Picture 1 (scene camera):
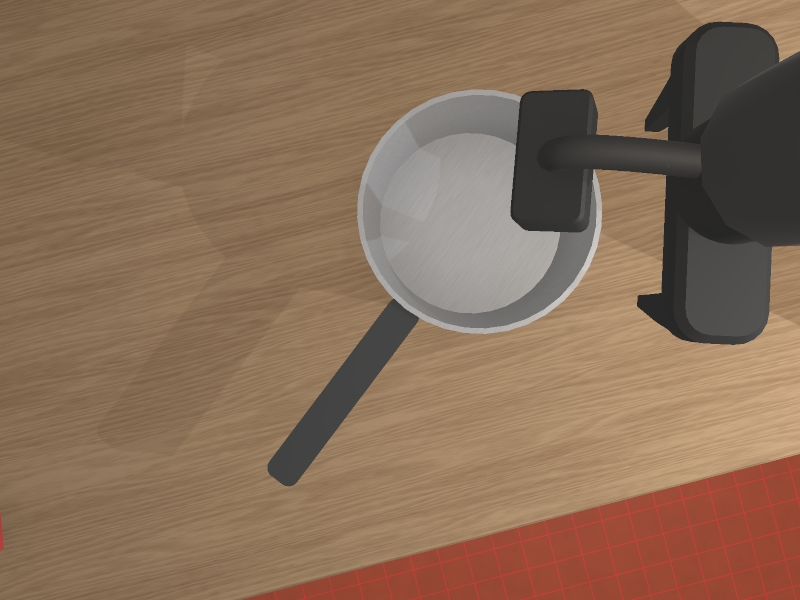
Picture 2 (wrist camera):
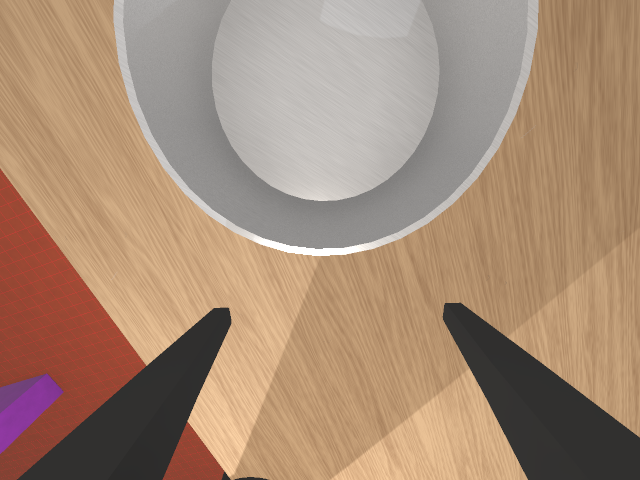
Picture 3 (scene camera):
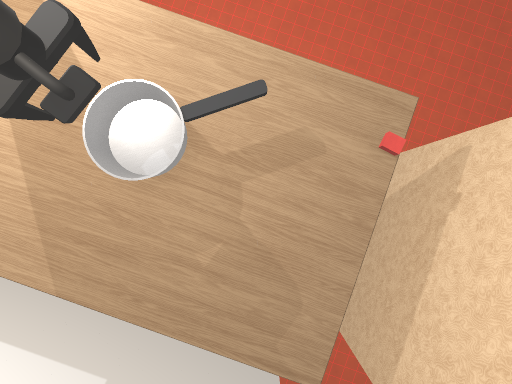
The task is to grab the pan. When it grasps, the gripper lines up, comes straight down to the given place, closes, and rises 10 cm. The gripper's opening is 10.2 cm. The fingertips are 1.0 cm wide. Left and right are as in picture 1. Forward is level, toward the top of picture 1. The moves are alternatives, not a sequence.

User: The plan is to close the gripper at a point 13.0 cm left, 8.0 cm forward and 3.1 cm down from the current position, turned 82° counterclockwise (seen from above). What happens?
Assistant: A finger hits the pan on the way in.

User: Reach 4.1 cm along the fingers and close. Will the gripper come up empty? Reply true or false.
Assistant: true

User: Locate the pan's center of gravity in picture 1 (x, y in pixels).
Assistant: [465, 229]

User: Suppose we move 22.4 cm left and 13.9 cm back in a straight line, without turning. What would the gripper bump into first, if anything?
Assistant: Nothing
